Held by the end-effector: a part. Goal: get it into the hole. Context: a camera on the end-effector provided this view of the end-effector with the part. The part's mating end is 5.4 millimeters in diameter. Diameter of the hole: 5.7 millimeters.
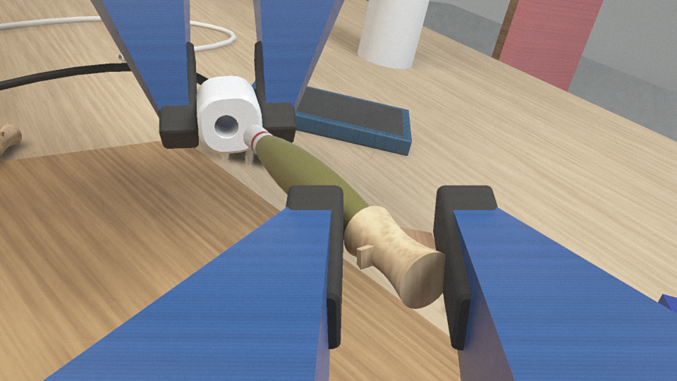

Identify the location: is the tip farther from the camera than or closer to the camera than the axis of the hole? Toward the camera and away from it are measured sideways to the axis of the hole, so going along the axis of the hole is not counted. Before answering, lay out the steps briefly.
Tip at (253, 135), hole at (226, 126)
Gap along the axis ≈ 11.2 mm
Pushed straight in, it lands at (249, 119)
Its miss has a component of 3.1 px closer to the camera
Scale that way ≈ 3.92 px/mm
Offset = 3.1 / 3.92 = 0.8 mm
So: Closer
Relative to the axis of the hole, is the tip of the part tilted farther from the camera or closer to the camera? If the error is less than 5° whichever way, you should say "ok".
ok
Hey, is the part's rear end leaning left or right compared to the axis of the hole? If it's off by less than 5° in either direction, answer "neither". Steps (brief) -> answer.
Tip at (253, 135)
50 mm back along its center line: (373, 236)
If it were straight, that would be at (286, 253)
The difference has a component of 91.2 px right
At about 6.25 px/mm, that's 91.2 / 6.25 = 14.6 mm
Its rear end leans asin(14.6 / 50) = 17° that way, so its tip points left
So: Right
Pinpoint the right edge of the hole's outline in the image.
(238, 124)
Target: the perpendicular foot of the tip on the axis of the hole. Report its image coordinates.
(229, 144)
